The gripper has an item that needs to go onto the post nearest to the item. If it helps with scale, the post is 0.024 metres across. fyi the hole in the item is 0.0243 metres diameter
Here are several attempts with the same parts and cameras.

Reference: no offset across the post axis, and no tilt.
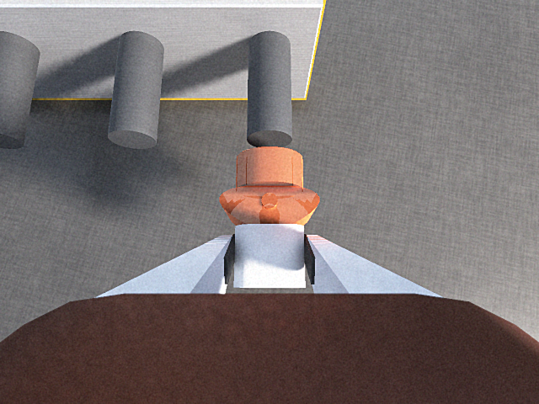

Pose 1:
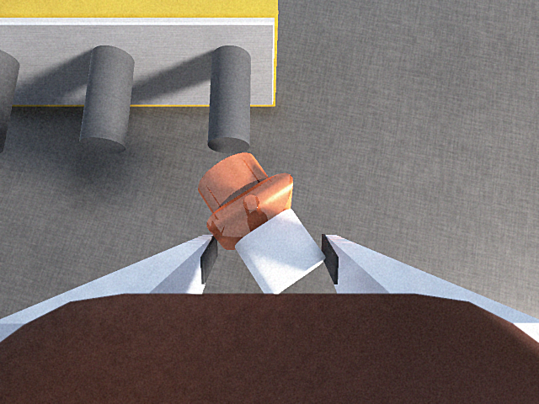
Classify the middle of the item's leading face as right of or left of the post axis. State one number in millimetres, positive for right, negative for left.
-1

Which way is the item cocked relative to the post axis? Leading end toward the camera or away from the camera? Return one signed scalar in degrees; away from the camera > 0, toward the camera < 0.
11

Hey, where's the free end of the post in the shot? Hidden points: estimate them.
(228, 146)

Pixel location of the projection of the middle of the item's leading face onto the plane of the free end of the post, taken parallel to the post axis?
(227, 137)

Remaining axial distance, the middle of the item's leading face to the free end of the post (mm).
21 mm

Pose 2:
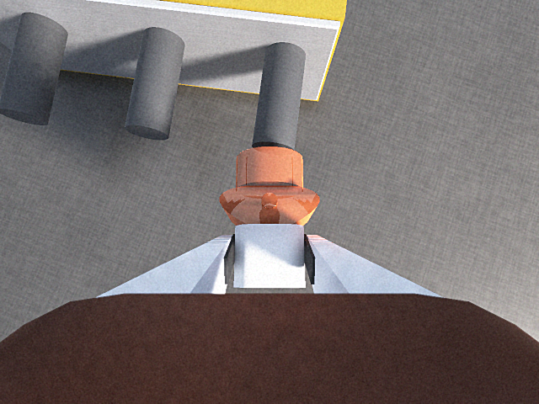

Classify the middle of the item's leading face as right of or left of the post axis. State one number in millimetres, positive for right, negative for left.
-1

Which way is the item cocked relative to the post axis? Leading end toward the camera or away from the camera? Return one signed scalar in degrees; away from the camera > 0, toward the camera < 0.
6

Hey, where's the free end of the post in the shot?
(272, 148)

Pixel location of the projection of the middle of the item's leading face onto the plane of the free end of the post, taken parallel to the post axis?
(271, 141)

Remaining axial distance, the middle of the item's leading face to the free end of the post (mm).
10 mm

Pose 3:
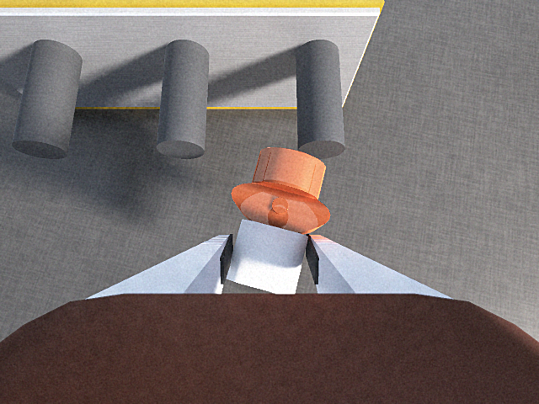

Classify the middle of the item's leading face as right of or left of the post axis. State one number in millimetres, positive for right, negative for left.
-15

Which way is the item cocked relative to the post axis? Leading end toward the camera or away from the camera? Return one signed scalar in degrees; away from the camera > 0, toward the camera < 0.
-4

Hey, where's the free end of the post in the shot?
(321, 150)

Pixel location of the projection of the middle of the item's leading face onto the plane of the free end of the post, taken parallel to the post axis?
(292, 150)

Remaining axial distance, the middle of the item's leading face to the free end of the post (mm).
6 mm

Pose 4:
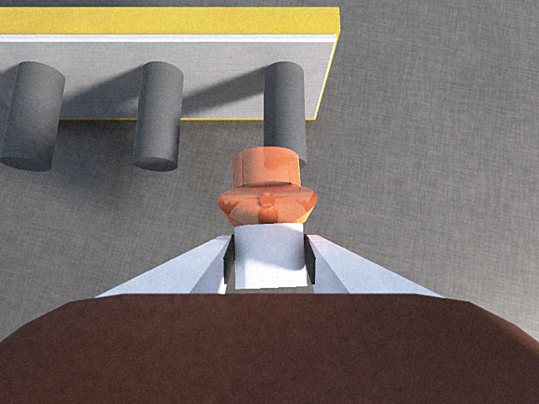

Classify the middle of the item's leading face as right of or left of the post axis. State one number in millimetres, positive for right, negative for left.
-10

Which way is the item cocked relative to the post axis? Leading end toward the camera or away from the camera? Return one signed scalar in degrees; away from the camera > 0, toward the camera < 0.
0

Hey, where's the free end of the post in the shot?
(284, 164)

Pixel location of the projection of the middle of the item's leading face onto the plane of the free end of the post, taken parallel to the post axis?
(265, 156)

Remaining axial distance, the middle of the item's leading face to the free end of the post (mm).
2 mm

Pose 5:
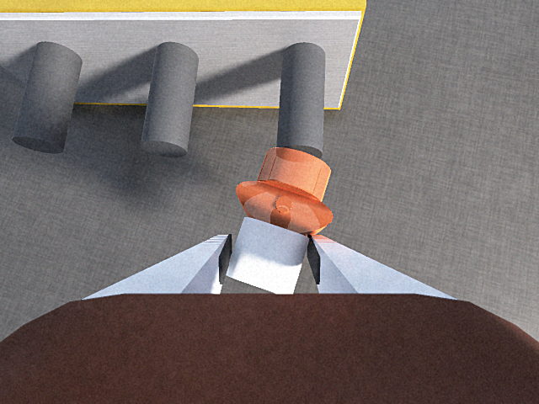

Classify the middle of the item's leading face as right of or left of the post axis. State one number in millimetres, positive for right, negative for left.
0

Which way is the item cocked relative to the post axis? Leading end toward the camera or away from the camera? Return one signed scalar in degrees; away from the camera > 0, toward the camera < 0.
-1

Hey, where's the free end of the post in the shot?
(299, 154)

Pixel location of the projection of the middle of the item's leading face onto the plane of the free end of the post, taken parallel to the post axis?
(299, 154)

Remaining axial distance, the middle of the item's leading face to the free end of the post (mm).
4 mm

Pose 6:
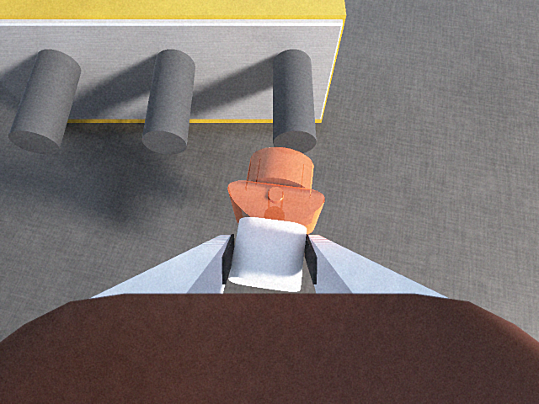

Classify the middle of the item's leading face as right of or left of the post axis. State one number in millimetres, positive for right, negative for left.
-7

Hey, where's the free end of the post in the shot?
(294, 143)

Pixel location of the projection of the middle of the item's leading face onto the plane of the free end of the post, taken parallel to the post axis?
(281, 143)

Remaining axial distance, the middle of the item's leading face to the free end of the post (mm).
13 mm

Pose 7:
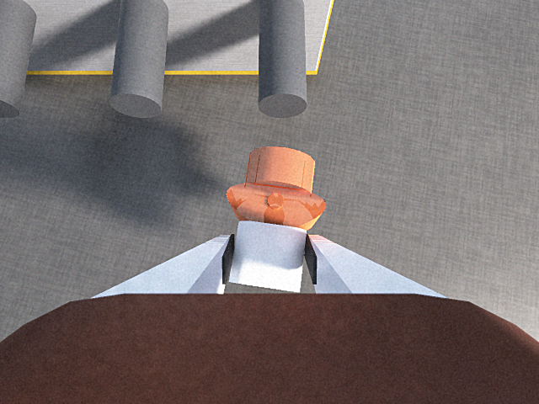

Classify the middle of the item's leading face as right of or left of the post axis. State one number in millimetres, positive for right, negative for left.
-1

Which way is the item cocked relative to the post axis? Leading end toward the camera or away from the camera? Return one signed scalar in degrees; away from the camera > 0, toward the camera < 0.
1

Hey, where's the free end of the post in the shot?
(282, 106)

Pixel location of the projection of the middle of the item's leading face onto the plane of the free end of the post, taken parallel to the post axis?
(281, 120)

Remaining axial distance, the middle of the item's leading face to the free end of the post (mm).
22 mm
